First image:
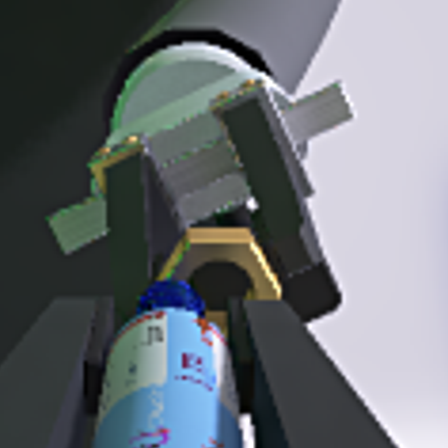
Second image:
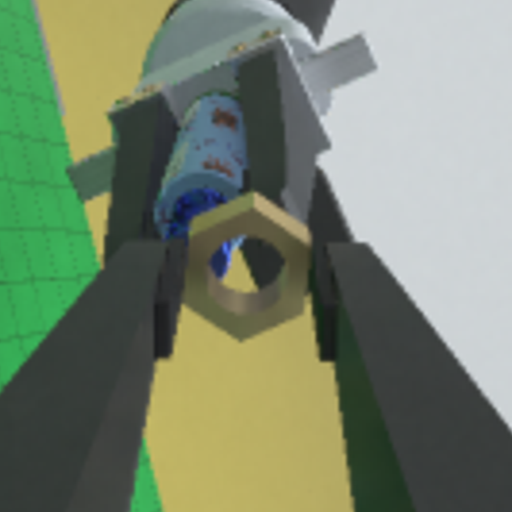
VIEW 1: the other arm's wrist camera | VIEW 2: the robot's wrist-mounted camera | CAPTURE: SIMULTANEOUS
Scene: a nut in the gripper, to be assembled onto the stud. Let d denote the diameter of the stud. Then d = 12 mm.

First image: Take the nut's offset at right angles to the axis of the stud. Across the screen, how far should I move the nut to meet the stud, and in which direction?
8.9 mm to the left

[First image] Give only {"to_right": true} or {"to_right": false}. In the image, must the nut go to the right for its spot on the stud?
{"to_right": false}

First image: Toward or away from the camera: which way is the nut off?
Toward the camera

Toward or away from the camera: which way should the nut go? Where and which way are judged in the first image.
Away from the camera

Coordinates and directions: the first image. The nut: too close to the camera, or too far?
Too close
